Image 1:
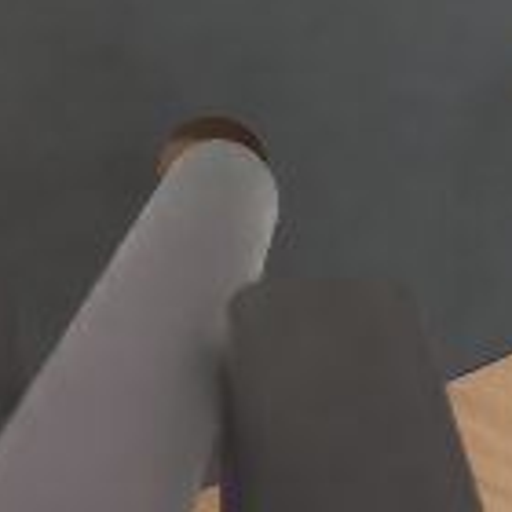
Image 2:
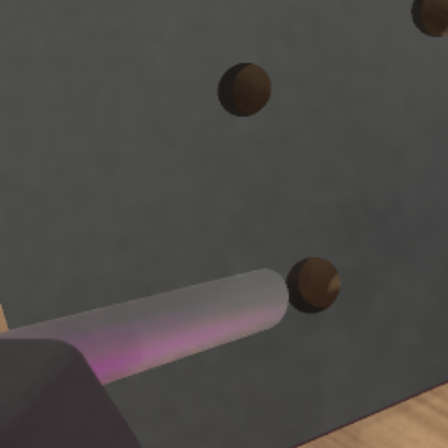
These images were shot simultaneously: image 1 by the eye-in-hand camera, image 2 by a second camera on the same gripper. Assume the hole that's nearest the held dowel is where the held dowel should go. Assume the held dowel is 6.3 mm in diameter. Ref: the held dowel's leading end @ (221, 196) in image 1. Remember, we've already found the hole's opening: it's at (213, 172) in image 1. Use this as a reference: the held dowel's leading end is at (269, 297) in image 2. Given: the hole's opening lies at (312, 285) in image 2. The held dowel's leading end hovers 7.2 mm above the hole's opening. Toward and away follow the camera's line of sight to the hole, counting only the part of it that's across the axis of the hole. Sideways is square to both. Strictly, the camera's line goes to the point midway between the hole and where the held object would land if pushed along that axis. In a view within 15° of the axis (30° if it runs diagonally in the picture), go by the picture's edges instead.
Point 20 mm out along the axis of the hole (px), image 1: (241, 298)
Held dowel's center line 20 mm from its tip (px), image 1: (166, 320)
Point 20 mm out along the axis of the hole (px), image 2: (167, 349)
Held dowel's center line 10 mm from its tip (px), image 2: (176, 324)
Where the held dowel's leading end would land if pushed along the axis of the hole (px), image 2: (312, 278)
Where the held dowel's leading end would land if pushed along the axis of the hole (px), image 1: (213, 159)
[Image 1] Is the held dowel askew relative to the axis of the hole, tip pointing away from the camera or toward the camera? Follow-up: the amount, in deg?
Away, 5 degrees
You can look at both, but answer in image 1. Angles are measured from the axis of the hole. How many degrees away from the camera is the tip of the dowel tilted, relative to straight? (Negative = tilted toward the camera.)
5°
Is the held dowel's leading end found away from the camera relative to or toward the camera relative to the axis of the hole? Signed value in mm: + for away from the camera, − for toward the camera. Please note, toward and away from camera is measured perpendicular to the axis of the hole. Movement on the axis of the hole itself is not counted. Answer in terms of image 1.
-1
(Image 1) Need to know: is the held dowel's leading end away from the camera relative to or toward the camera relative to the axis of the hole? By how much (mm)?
Toward, 1 mm
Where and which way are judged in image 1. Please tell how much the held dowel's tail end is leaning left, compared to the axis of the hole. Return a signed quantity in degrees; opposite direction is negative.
10
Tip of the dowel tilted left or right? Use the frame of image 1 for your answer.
Right
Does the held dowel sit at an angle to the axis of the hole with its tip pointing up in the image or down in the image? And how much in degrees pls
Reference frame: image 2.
Down, 6 degrees
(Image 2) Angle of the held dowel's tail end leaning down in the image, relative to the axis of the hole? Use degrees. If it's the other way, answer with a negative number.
-6
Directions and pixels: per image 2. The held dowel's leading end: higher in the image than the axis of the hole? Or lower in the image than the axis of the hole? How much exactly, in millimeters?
Higher, 1 mm
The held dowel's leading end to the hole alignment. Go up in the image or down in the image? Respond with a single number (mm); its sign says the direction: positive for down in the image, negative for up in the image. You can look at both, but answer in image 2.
1
